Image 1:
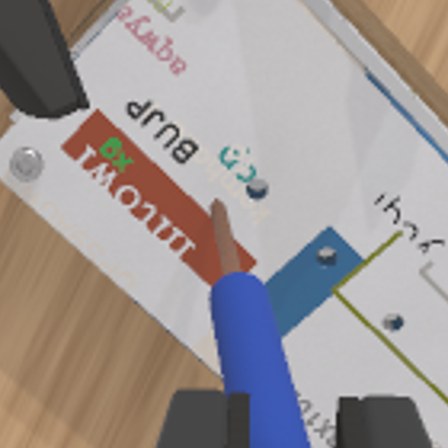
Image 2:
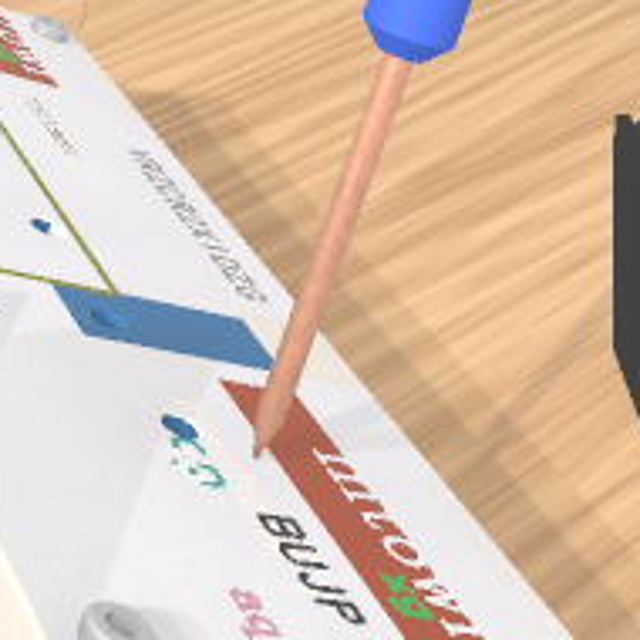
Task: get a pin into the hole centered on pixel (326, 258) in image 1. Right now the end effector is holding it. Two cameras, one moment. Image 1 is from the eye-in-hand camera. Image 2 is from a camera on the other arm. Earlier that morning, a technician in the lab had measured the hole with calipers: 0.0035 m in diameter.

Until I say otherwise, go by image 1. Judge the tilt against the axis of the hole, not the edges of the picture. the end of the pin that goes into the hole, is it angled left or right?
left
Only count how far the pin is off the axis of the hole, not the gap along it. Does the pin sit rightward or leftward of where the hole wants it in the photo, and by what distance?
Leftward, 18.2 mm
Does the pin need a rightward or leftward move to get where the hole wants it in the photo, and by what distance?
Rightward, 18.2 mm
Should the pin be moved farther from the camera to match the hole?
Yes
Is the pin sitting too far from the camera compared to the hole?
No
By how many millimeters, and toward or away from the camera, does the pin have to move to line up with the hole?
10.3 mm away from the camera.
